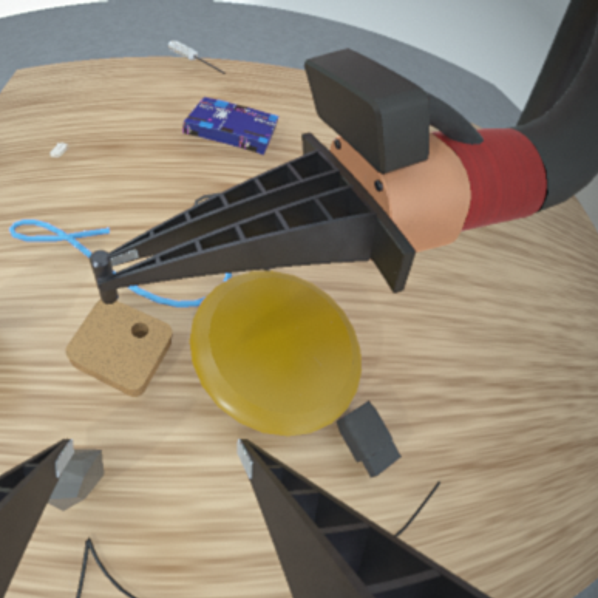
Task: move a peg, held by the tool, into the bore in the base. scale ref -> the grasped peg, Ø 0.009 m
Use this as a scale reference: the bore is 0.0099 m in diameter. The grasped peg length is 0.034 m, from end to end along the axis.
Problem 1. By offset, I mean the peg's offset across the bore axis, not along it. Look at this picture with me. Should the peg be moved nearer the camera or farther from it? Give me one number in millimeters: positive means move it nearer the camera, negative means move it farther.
+6.8 mm
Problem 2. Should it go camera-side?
Yes.
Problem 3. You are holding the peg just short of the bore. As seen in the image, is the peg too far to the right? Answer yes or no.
No
